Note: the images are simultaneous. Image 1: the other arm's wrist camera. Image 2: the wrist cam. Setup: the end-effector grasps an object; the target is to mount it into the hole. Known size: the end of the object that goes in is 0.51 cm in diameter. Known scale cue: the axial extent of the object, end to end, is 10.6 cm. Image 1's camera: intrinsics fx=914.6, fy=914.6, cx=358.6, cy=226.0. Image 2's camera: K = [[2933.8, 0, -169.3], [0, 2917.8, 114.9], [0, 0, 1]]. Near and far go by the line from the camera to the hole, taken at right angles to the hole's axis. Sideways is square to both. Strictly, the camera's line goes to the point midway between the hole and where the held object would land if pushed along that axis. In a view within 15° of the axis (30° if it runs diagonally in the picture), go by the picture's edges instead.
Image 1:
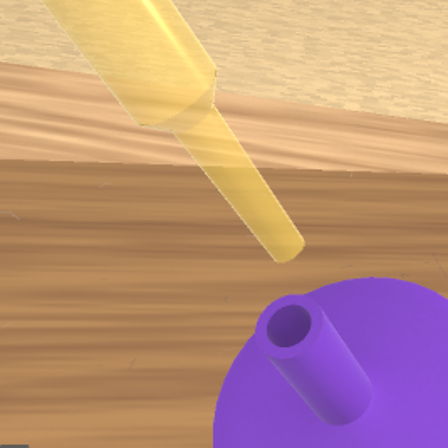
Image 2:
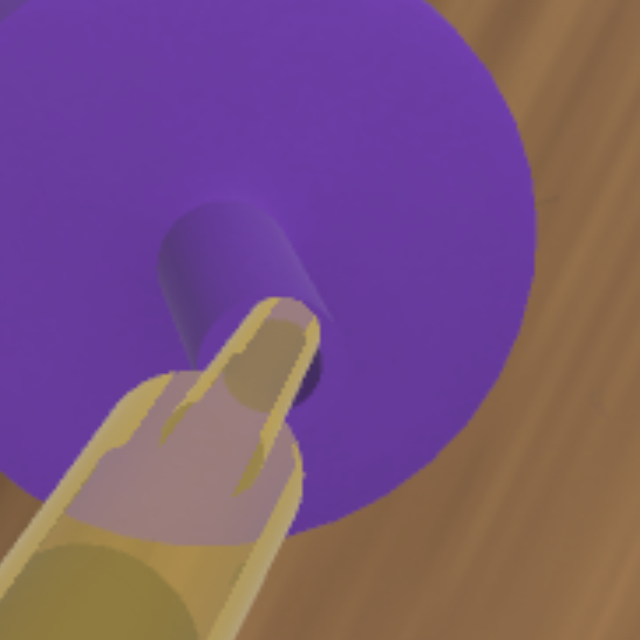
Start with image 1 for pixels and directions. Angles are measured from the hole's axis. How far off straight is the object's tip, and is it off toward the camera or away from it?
18.5°, toward the camera
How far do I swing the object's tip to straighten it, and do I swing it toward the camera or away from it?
18.5°, away from the camera
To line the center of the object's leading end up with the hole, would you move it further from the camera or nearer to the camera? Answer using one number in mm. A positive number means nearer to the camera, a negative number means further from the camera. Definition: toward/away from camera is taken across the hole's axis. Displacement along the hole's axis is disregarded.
+1.5
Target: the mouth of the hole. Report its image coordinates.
x=288, y=325
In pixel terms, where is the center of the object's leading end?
x=288, y=249
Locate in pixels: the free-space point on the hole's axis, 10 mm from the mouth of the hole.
x=257, y=284
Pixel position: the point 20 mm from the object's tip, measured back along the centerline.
x=191, y=116
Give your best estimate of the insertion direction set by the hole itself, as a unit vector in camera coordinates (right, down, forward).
[0.29, 0.55, 0.78]
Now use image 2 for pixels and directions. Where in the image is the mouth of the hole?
x=272, y=366
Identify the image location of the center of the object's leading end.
x=282, y=332
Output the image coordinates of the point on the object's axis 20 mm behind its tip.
x=211, y=450
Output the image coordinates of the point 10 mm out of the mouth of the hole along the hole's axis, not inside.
x=299, y=423
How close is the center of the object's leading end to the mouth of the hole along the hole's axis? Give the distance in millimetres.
10.0 mm
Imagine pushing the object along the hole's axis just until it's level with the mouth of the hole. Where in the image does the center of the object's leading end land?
x=256, y=279
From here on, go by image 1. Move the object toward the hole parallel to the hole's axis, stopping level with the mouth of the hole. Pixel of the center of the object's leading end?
x=317, y=292
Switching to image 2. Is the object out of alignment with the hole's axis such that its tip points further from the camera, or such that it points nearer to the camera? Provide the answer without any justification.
further
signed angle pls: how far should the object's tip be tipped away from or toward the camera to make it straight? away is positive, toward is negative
-8.7°
